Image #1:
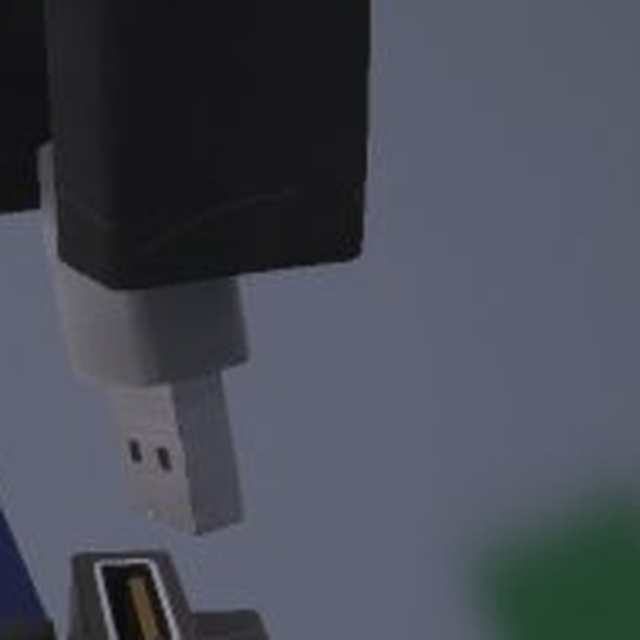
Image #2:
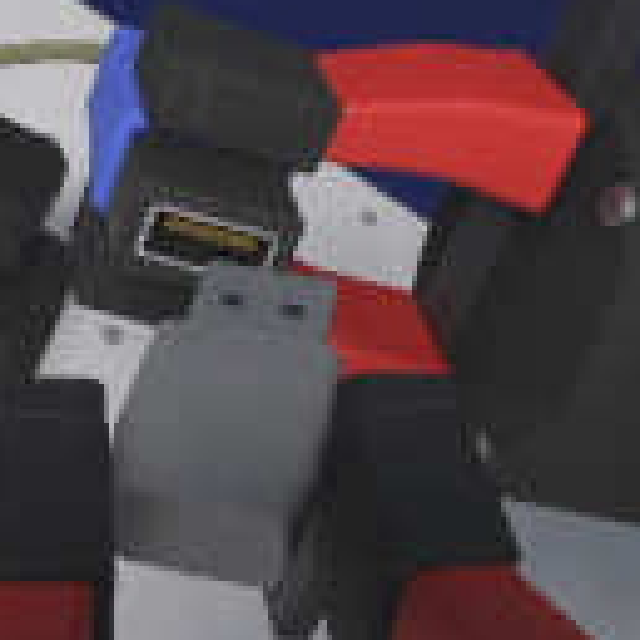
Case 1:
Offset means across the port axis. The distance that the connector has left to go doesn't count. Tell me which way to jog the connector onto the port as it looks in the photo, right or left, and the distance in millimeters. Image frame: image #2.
Left, 4.9 millimeters
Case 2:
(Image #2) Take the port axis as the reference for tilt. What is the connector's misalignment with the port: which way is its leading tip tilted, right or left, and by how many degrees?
Right, 19 degrees
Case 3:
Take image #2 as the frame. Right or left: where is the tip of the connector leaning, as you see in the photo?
right
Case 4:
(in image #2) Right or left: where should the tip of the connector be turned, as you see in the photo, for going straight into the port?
left
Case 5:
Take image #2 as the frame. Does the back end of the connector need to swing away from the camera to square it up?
No
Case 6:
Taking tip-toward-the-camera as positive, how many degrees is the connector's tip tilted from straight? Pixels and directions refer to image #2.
2 degrees
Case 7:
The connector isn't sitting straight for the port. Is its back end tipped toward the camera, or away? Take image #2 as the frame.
Away
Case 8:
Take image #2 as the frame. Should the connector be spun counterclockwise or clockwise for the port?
Clockwise
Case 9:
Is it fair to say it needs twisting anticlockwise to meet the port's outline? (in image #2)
No
